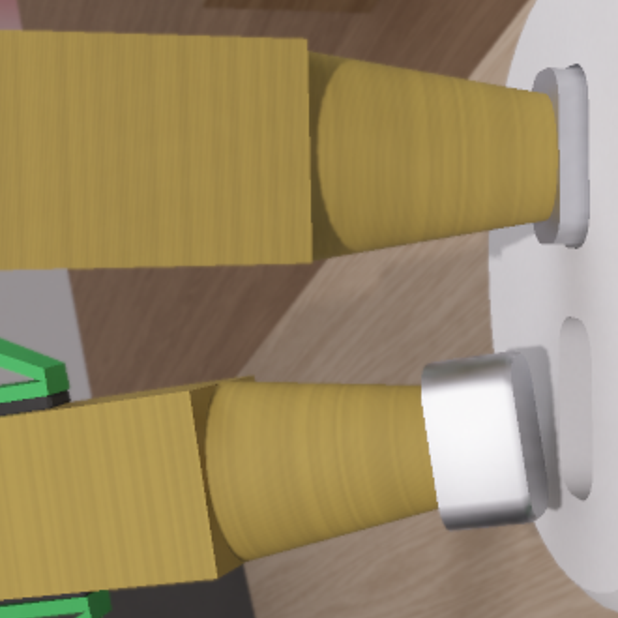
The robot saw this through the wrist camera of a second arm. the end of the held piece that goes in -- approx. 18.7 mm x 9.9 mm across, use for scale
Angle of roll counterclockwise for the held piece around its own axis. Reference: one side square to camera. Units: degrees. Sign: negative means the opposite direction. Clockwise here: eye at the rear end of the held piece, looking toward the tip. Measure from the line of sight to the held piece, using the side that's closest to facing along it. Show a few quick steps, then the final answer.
Across its tip, its midline runs from (517, 354) to (542, 514)
Square to the camera, that would run from (520, 354) to (540, 516)
So it's rolled about 8° clockwise
Answer: -8
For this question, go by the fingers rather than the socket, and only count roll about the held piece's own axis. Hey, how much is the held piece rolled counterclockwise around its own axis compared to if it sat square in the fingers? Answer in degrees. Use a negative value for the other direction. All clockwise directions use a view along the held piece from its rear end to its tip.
3
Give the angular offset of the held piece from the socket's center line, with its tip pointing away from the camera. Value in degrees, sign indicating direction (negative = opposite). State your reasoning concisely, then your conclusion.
If it were straight, the held piece would be seen about 74° from end-on
It's seen about 104° from end-on
Its rear end leans 104 - 74 = 30° away from the camera, so its tip points towards the camera
Answer: -30
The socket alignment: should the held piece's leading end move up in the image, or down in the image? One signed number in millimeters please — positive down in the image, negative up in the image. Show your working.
Tip at (530, 434), socket at (575, 407)
Gap along the axis ≈ 4.3 mm
Pushed straight in, it lands at (567, 432)
Its miss has a component of 23.7 px down in the image
Scale that way ≈ 9.19 px/mm
Offset = 23.7 / 9.19 = 2.6 mm
Answer: -2.6
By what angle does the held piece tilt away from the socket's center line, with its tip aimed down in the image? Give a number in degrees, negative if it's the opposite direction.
-3
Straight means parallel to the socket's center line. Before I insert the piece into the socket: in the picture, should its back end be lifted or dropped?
Lifted
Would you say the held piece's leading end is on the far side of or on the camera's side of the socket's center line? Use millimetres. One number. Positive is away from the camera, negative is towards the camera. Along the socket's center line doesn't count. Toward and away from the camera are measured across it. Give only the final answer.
3.2
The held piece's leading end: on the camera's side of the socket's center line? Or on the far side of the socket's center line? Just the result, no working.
Far side
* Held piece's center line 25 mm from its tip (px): (321, 460)
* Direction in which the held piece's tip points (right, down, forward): [0.96, -0.15, -0.24]
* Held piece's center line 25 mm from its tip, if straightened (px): (300, 449)
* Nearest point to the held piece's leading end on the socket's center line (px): (537, 410)
